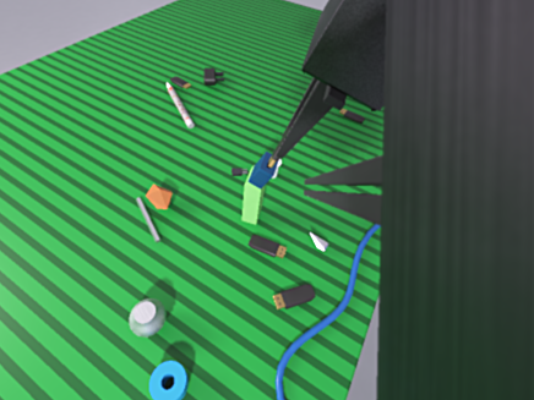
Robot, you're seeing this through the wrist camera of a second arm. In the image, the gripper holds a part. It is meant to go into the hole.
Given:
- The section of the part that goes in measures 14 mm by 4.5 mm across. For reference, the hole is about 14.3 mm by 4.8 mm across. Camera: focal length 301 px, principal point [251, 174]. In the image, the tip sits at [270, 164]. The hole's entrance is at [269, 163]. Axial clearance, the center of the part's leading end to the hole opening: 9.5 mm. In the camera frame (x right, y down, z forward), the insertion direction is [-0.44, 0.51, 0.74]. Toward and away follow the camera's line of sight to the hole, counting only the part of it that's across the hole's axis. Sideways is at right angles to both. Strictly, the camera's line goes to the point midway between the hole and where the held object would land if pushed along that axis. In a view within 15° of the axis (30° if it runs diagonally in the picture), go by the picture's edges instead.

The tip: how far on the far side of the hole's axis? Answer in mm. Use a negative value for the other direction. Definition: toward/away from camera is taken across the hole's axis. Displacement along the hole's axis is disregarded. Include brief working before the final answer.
Tip at [270, 164], hole at [269, 163]
Gap along the axis ≈ 9.5 mm
Pushed straight in, it lands at [266, 169]
Its miss has a component of 7.0 px to the near side
Scale that way ≈ 0.67 px/mm
Offset = 7.0 / 0.67 = 10.4 mm
Final answer: -10.4
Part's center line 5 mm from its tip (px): [272, 160]
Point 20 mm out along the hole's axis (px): [279, 152]
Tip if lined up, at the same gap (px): [274, 158]
